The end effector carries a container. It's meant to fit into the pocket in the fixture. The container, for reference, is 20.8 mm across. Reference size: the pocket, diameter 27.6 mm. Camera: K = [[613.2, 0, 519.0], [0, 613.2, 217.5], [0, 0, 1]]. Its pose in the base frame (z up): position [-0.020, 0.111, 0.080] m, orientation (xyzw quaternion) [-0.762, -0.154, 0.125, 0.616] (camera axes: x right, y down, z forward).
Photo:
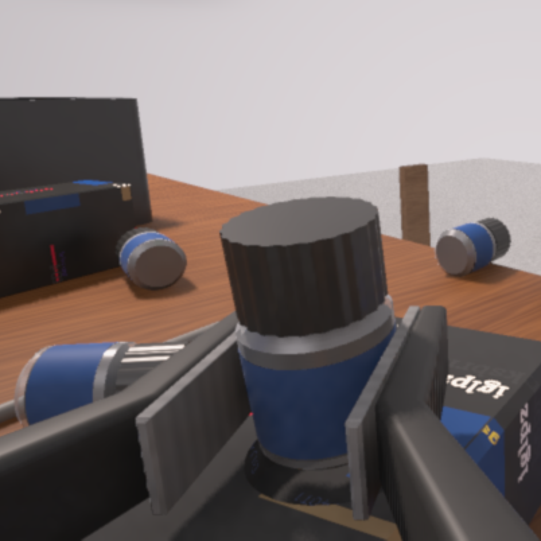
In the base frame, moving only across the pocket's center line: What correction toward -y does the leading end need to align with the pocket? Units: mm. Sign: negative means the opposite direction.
-0.7

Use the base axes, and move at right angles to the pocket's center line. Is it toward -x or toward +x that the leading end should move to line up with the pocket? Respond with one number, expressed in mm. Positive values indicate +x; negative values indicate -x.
0.8

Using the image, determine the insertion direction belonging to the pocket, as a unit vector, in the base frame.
[0.00, 0.00, -1.00]

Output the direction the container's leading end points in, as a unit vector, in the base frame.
[-0.01, 0.12, -0.99]

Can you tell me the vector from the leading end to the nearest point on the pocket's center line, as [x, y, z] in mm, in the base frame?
[0.8, 0.7, 0.0]

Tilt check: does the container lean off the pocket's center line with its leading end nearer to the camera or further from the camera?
further

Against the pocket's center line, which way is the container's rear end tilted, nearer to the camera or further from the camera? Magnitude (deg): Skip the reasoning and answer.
nearer, 6 degrees

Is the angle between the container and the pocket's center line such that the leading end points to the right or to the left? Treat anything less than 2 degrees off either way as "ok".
right

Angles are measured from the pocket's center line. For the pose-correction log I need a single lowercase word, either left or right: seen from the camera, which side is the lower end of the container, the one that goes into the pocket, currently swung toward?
right

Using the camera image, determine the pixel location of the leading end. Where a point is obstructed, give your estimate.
[335, 430]

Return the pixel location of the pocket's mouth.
[344, 444]

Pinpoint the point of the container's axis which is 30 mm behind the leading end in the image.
[305, 241]

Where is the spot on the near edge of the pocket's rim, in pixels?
[348, 502]

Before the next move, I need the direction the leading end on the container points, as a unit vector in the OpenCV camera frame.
[0.04, 0.95, 0.32]

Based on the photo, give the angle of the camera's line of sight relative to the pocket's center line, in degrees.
59 degrees

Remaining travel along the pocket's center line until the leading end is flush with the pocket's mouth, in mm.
2.6 mm

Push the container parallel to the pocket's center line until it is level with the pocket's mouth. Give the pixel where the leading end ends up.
[336, 445]
